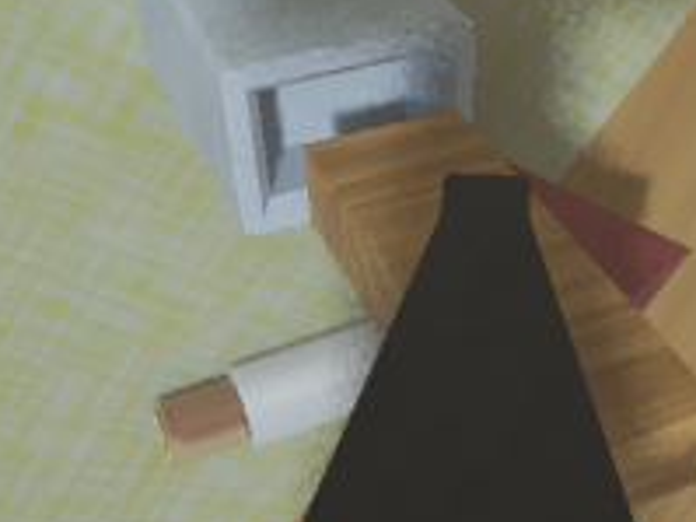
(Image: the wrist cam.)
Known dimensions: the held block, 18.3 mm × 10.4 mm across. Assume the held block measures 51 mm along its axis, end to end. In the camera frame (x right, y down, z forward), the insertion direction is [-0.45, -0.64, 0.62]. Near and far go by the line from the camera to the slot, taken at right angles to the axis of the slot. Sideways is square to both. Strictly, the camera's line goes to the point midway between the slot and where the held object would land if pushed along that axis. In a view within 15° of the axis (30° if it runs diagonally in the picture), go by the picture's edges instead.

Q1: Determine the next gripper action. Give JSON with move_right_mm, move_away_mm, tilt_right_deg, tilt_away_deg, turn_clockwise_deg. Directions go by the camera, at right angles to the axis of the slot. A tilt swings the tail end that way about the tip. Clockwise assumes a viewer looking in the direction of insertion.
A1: {"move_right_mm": 0.0, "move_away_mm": 0.1, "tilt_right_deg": 0, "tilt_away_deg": 0, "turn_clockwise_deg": 0}

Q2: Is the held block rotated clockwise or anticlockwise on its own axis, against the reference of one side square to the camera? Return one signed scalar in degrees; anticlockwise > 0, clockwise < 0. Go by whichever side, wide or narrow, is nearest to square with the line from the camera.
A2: -29
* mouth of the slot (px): (358, 132)
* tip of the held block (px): (382, 164)
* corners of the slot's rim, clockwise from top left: (261, 98), (443, 58), (442, 161), (275, 204)
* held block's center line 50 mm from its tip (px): (615, 471)
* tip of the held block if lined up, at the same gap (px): (383, 165)
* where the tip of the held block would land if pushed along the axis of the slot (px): (358, 131)
